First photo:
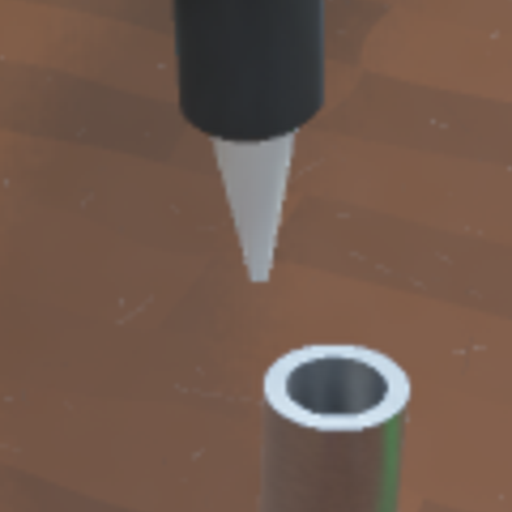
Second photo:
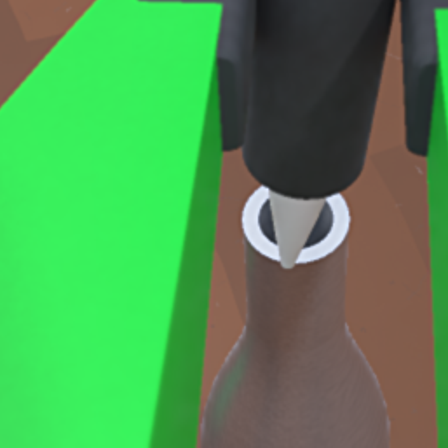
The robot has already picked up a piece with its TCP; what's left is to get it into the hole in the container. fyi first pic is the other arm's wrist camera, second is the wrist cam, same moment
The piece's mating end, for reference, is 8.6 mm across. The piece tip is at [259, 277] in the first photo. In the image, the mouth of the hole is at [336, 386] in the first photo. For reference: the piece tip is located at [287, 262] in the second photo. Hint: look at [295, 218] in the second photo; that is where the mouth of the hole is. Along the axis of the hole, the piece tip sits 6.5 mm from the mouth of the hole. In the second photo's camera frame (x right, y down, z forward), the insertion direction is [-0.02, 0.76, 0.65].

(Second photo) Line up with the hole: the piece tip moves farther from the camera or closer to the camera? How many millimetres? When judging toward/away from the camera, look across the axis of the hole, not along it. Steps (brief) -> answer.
The second photo: tip at [287, 262], hole at [295, 218]
The first photo: tip at [259, 277], hole at [336, 386]
Let g be the gap along the axis, d the offset away from the second photo's camera, and s the offset to the right in the second photo
s ≈ -1.0 mm
In the second photo it looks -5.0 mm out along the axis: 0.61 g + 0.79 d = -5.0
In the first photo it looks 10.0 mm out along the axis: 0.81 g - 0.38 d - 0.45 s = 10.0
Solving: g = 6.5 mm, d = -11.3 mm
Answer: 11.3 mm farther

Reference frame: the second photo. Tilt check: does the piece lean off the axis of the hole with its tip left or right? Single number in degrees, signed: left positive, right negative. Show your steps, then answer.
Tip at [287, 262]
30 mm back along its center line: [313, 84]
If it were straight, that would be at [286, 81]
The difference has a component of 26.3 px right
At about 10.04 px/mm, that's 26.3 / 10.04 = 2.6 mm
Its top leans asin(2.6 / 30) = 5° that way, so its tip points left
Answer: 5

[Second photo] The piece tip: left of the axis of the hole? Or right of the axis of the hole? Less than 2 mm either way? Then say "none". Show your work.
Tip at [287, 262], hole at [295, 218]
Gap along the axis ≈ 6.5 mm
Pushed straight in, it lands at [288, 294]
Its miss has a component of 8.1 px left
Scale that way ≈ 8.11 px/mm
Offset = 8.1 / 8.11 = 1.0 mm
Answer: none
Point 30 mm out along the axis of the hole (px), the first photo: [355, 106]
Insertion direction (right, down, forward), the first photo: [0.05, 0.74, 0.67]
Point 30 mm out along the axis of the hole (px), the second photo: [296, 49]
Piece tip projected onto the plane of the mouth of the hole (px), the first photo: [257, 333]

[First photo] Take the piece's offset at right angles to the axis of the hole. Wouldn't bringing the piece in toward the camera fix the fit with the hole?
Yes
